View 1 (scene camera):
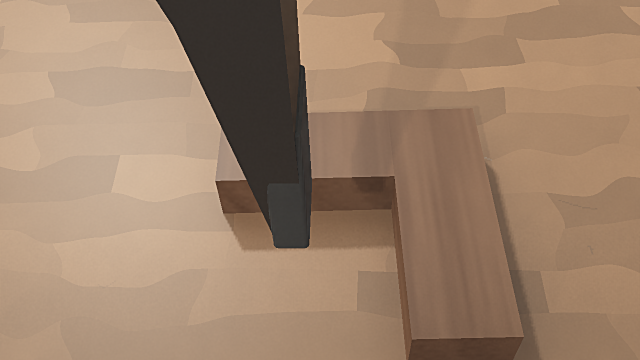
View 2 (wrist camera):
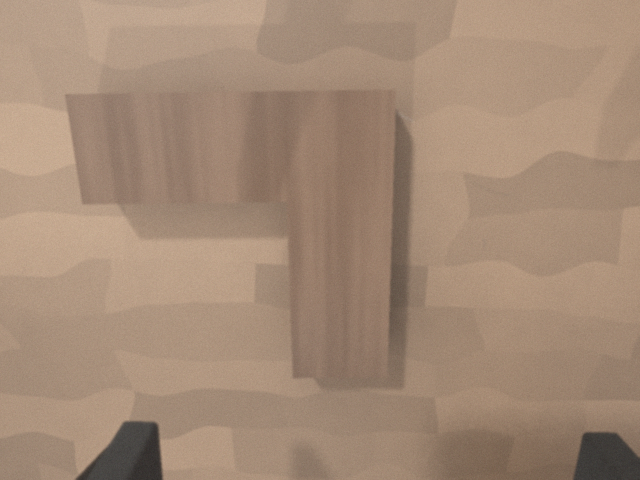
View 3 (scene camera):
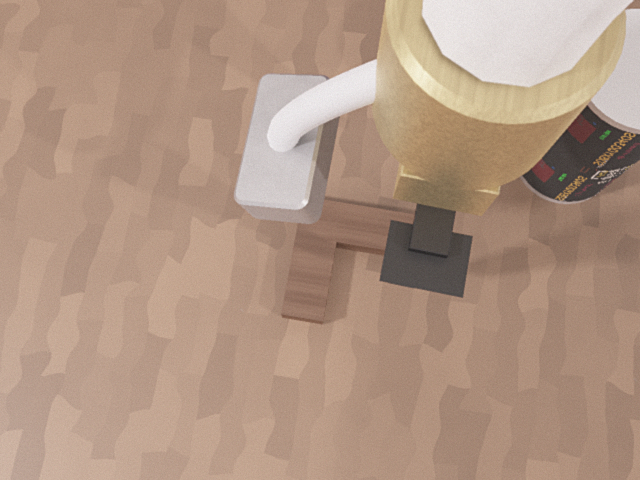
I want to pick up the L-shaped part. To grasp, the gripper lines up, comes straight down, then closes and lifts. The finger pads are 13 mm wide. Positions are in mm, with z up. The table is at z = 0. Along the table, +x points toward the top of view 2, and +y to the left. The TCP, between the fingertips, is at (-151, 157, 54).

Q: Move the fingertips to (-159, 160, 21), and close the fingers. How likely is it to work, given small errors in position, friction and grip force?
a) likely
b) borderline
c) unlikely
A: c

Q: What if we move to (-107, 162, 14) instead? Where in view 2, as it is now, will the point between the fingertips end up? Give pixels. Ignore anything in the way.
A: (335, 188)

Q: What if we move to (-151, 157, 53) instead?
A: (367, 457)

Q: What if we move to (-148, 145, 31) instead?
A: (412, 377)

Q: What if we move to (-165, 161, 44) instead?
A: (343, 478)

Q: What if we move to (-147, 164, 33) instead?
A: (331, 375)

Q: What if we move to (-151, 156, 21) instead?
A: (360, 367)

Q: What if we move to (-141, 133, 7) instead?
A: (438, 307)
